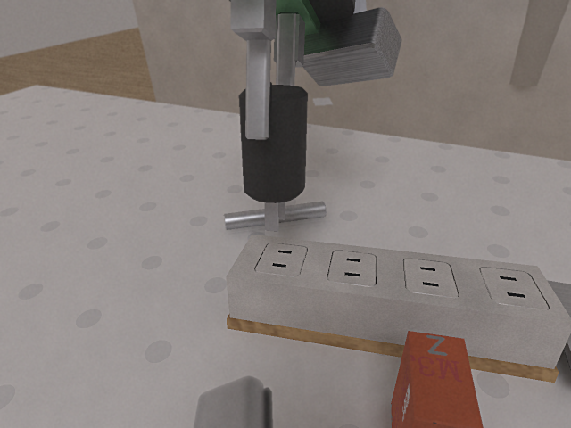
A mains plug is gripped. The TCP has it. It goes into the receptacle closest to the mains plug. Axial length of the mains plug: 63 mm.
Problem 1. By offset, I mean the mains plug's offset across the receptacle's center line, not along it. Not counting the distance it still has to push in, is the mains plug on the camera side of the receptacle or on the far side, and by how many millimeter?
On the camera side, 4.2 mm.
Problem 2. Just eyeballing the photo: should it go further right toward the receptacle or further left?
It should go further right.
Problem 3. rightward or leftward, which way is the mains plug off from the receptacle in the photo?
leftward
